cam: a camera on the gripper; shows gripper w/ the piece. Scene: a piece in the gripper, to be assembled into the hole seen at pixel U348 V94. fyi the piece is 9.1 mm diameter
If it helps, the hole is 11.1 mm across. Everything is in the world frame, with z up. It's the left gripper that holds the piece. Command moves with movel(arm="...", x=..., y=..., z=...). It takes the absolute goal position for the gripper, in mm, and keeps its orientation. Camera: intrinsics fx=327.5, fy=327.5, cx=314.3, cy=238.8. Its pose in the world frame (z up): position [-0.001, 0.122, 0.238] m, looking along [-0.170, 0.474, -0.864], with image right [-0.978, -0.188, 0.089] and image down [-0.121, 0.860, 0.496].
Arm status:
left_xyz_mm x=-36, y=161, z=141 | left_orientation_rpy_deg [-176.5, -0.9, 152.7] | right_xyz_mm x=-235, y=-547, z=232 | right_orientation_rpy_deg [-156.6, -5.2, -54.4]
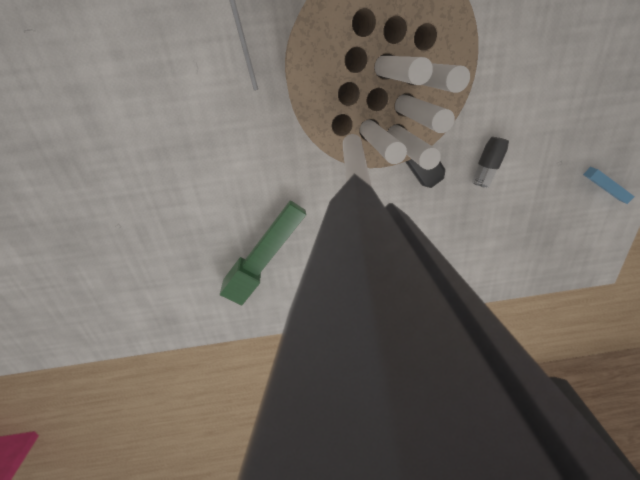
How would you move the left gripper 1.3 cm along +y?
movel(arm="left", x=-36, y=174, z=141)

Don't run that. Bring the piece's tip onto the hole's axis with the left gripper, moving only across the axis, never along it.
movel(arm="left", x=-33, y=142, z=141)
